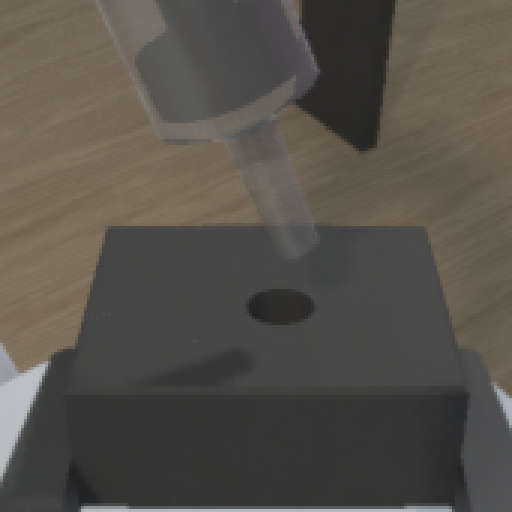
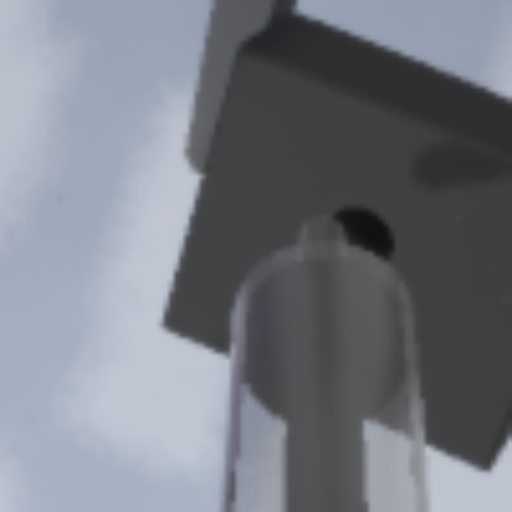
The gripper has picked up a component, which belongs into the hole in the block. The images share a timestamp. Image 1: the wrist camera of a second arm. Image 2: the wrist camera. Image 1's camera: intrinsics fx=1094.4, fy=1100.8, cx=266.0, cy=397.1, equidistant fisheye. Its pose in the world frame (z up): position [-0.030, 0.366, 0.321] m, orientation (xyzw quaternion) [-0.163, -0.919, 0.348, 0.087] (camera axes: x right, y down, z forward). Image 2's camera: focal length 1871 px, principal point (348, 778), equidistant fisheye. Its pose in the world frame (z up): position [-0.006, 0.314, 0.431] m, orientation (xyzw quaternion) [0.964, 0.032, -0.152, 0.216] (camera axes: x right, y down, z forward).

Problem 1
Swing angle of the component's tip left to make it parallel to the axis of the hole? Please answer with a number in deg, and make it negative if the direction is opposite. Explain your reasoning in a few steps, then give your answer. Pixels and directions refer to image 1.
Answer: Tip at (298, 245)
20 mm back along its center line: (229, 82)
If it were straight, that would be at (301, 69)
The difference has a component of 71.9 px left
At about 10.05 px/mm, that's 71.9 / 10.05 = 7.2 mm
Its rear end leans asin(7.2 / 20) = 21° that way, so its tip points right
Answer: 21

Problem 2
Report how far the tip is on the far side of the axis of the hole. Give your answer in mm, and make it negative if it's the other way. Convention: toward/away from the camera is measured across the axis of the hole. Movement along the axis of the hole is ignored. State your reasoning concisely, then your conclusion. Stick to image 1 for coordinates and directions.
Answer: Image 1: tip at (298, 245), hole at (280, 306)
Image 2: tip at (322, 235), hole at (358, 240)
Let g be the gap along the axis, d the offset away from image 1's camera, and s the offset to the right in image 1
s ≈ 1.9 mm
In image 1 it looks 6.5 mm out along the axis: 0.85 g + 0.52 d = 6.5
In image 2 it looks 2.2 mm out along the axis: 0.48 g + 0.82 d + 0.31 s = 2.2
Solving: g = 10.0 mm, d = -3.9 mm
Answer: -3.9
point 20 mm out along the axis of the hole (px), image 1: (281, 146)
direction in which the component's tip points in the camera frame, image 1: [0.36, 0.75, 0.56]
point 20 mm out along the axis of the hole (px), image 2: (294, 309)
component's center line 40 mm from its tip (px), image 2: (325, 444)
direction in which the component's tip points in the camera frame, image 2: [-0.02, -0.69, 0.72]
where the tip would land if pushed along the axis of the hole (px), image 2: (354, 203)
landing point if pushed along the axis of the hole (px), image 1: (297, 324)

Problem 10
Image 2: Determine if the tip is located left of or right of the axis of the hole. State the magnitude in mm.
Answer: left, 0.6 mm
